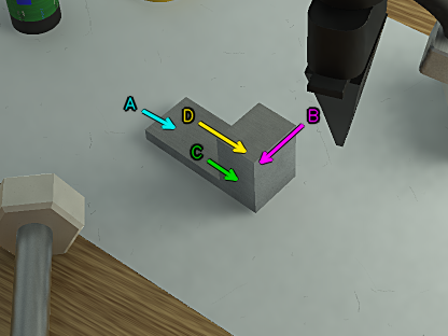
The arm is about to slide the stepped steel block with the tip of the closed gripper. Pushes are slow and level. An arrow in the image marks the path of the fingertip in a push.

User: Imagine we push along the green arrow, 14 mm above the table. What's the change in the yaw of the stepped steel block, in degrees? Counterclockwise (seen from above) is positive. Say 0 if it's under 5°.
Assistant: 22
